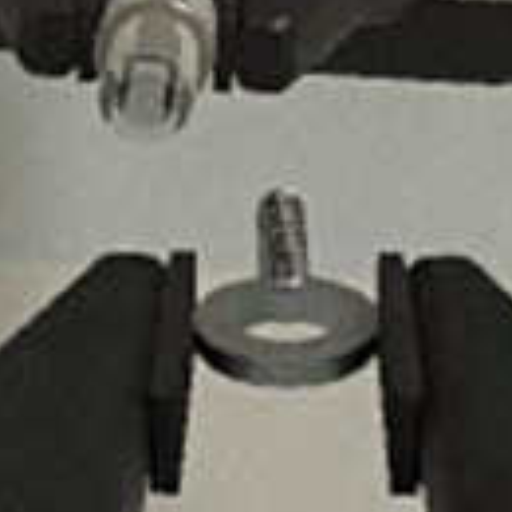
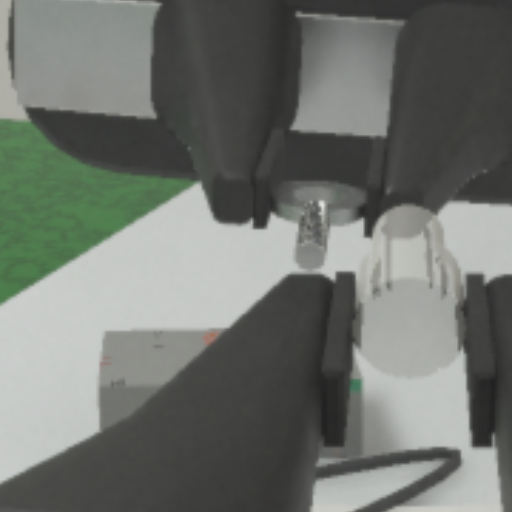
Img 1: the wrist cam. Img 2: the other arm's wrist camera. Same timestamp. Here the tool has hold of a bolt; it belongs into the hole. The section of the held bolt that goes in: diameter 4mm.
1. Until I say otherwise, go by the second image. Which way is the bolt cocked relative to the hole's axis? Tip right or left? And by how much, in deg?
0°
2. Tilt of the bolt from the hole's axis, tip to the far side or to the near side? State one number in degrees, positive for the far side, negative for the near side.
-2
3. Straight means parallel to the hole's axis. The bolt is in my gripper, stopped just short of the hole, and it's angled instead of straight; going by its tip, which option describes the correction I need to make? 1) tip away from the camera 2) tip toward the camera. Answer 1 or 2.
1
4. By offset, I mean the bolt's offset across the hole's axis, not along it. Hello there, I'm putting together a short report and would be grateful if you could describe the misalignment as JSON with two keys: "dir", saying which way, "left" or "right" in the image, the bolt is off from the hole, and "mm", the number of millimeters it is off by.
{"dir": "left", "mm": 11.5}
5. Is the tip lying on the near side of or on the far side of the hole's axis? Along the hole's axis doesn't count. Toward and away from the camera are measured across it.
Far side
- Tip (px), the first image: (280,209)
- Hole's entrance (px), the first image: (145,99)
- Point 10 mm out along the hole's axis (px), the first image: (138,139)
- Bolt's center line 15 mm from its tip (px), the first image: (284,291)
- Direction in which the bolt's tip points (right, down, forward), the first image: [-0.02, -0.22, 0.97]
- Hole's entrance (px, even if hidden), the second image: (408,238)
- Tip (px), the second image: (309,256)
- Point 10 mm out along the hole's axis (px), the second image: (408,207)
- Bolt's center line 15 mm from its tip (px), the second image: (315,217)
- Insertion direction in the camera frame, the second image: [-0.01, 0.19, -0.98]
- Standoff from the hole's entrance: 8.2 mm
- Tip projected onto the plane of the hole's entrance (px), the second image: (304,283)
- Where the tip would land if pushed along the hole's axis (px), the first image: (279,173)
